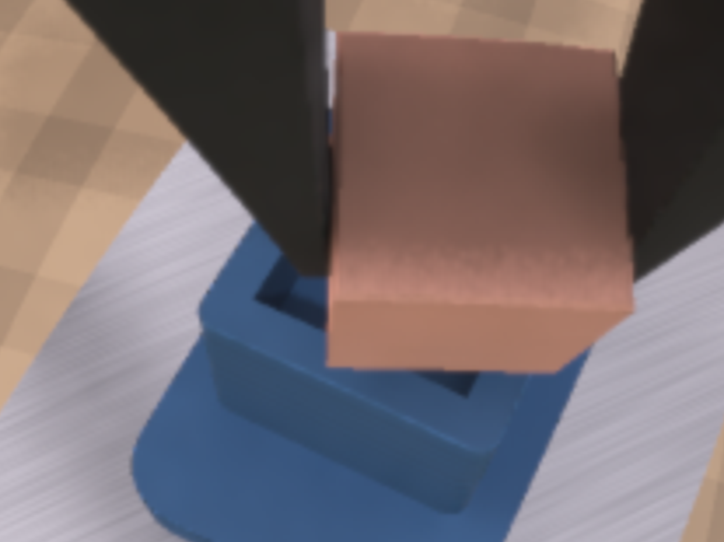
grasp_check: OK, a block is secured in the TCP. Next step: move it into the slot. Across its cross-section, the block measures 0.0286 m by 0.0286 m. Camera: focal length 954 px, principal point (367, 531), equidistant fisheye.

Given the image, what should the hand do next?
Tilt the block's top 3° left and 14° to the far side, pivoting on its lower end. Turn it 27° clockwise, as seen from its top. Shift the block 4 mm left and 5 mm to the far side. Then push it straight in.

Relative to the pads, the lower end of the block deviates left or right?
left
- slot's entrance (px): (408, 257)
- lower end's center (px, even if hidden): (440, 261)
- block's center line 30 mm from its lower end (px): (480, 171)
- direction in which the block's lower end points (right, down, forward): [-0.05, 0.02, 1.00]
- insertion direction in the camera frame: [-0.05, 0.26, 0.96]
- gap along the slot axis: 8 mm
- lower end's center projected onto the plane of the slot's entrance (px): (434, 291)
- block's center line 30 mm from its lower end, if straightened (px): (475, 111)
